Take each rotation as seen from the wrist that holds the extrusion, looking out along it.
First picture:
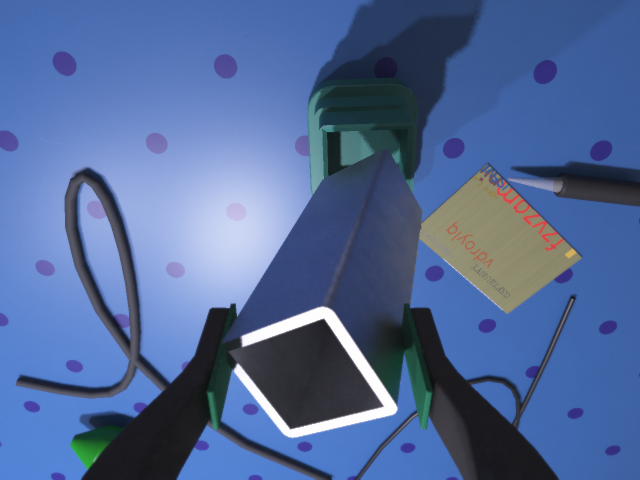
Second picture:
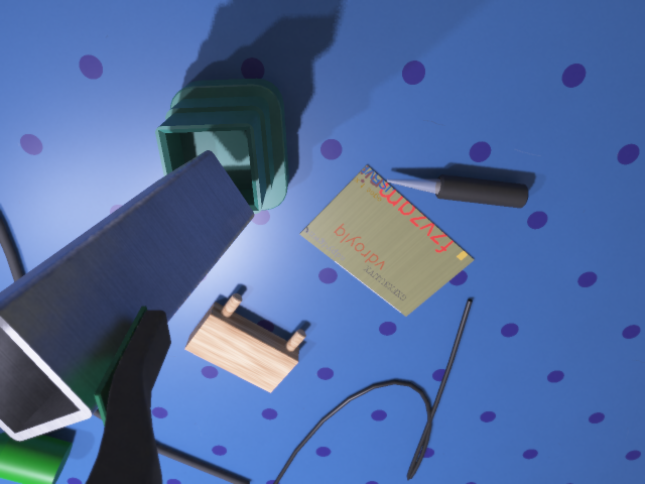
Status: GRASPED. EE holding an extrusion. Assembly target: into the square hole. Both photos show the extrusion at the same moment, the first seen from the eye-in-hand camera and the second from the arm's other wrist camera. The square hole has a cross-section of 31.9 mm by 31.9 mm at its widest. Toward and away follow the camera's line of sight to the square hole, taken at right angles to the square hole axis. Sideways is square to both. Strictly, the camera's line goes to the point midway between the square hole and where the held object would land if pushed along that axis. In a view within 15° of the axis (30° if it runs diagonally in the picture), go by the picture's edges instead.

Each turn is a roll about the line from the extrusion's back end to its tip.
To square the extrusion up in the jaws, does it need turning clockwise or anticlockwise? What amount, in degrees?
Clockwise, 32 deg

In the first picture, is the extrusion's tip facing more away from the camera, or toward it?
Away

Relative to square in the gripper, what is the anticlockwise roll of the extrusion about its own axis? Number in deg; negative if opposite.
32
